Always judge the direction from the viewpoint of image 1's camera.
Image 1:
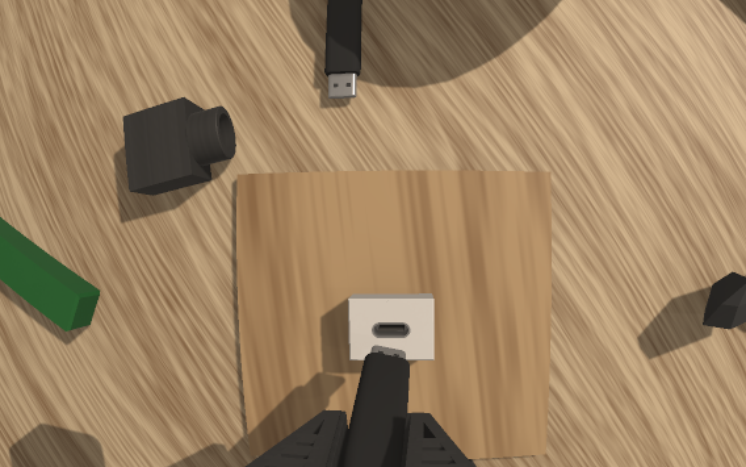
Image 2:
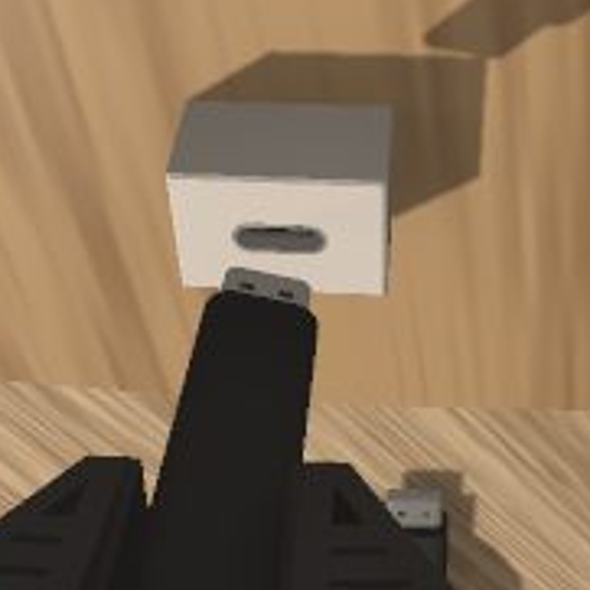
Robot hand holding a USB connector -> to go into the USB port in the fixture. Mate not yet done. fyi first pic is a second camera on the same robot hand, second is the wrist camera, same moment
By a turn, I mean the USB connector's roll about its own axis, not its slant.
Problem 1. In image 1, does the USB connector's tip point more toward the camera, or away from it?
away
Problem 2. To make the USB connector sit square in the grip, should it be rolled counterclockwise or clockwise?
counterclockwise
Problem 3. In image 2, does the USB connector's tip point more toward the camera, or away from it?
away
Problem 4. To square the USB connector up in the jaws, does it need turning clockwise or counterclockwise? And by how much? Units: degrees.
counterclockwise, 12.5°
